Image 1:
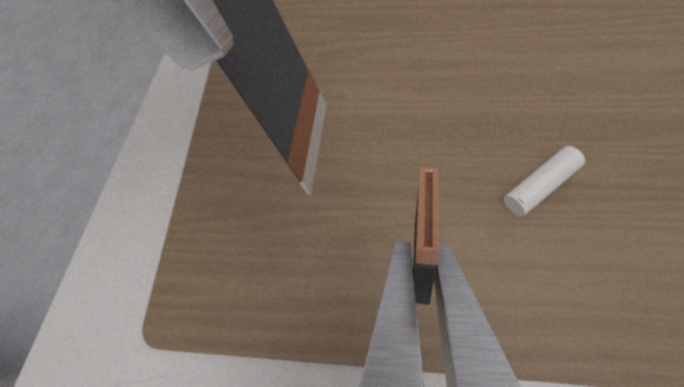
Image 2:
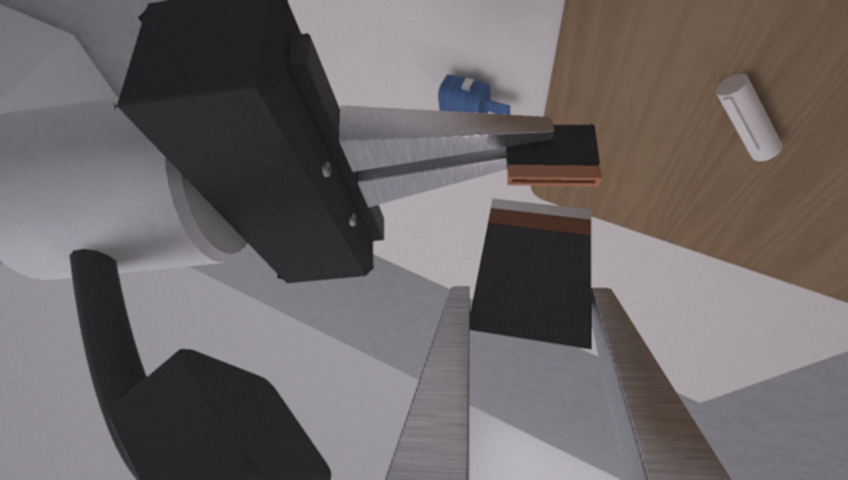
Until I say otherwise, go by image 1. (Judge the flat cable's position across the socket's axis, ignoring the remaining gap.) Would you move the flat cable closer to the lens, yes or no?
No
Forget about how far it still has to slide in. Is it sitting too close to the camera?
Yes
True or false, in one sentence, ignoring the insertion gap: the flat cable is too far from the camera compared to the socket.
False, it is not too far from the camera.
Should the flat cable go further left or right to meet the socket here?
right
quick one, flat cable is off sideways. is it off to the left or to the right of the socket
to the left
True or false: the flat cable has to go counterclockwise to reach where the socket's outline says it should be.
False.
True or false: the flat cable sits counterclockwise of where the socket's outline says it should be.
True.
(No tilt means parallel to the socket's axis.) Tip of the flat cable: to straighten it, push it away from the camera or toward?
Toward
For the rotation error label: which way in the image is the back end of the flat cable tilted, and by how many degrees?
Left, 17°
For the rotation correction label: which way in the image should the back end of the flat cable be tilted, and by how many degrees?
Right, 17°
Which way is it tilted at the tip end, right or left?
right
